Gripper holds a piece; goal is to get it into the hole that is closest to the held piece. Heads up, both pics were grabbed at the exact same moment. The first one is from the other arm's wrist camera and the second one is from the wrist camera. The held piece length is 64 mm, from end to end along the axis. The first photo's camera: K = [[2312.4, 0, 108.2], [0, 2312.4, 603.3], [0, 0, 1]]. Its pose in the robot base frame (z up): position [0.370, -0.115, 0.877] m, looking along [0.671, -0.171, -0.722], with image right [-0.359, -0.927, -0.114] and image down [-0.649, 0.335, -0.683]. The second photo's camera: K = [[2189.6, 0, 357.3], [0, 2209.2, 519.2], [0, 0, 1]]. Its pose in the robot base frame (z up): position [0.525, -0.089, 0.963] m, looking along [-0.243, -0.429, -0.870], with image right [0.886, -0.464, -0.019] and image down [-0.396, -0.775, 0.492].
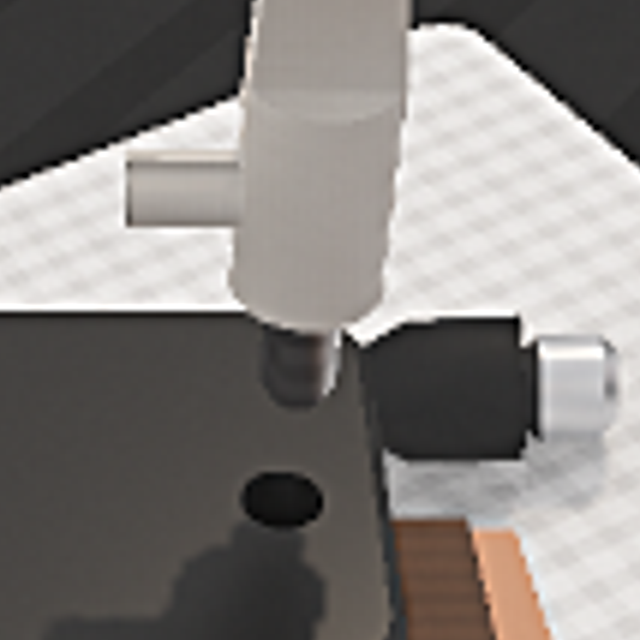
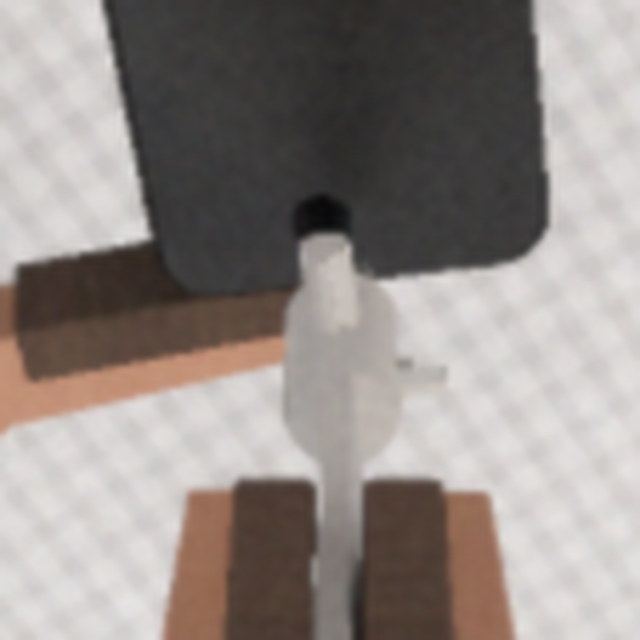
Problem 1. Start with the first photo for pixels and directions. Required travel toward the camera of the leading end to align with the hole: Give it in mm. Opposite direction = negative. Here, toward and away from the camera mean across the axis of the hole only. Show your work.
The first photo: leading end at x=295, y=393, hole at x=281, y=499
The second photo: leading end at x=343, y=267, hole at x=321, y=222
Let g be the gap along the axis, d the offset away from the first photo's camera, and s the offset to the right in the first photo
s ≈ 0.3 mm
In the first photo it looks 7.5 mm out along the axis: 0.73 g + 0.68 d = 7.5
In the second photo it looks 2.1 mm across the axis (right is positive): 1.0 d + 0.02 s = 2.1
Solving: g = 8.3 mm, d = 2.1 mm
So: 2.1
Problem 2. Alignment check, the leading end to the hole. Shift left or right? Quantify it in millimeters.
Left, 0.3 mm
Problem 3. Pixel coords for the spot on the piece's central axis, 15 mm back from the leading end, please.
x=312, y=218
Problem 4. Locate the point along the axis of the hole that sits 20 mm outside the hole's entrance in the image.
x=303, y=276
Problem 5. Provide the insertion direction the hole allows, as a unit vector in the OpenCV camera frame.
[-0.02, 0.70, 0.72]
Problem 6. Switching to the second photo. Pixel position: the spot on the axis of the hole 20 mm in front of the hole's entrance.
x=320, y=331
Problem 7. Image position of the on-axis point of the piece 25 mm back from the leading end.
x=341, y=416
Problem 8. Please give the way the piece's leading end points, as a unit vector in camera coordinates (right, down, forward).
[0.00, -0.60, 0.80]
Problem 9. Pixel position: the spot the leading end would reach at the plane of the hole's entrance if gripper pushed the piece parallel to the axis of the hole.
x=343, y=224
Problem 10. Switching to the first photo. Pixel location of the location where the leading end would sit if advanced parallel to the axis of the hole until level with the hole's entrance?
x=287, y=479
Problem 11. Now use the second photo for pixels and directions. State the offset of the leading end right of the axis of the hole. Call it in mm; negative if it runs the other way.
2.1
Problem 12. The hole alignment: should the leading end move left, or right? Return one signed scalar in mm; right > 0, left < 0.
-2.1
